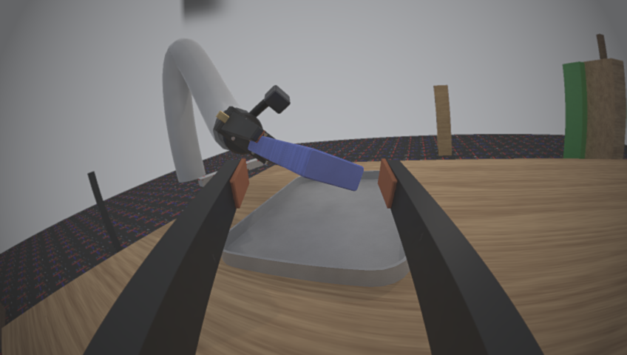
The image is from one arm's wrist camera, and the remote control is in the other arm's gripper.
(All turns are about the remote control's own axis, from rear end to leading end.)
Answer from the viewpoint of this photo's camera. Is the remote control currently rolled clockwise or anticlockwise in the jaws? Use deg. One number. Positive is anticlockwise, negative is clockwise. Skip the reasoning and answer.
17
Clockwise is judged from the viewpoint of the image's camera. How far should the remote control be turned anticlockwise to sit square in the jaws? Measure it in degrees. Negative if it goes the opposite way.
-17
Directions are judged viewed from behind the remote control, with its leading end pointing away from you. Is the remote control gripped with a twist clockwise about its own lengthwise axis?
Yes
